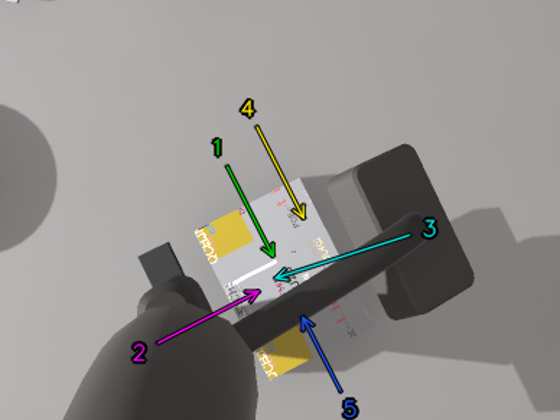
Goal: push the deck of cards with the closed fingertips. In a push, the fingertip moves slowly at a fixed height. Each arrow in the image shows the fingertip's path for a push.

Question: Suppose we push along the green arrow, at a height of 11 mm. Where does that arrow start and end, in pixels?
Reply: From (227, 166) to (272, 256)

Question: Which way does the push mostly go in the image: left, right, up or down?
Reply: down

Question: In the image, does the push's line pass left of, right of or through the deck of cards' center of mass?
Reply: Through it

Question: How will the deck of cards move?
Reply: It slides along with almost no turn.
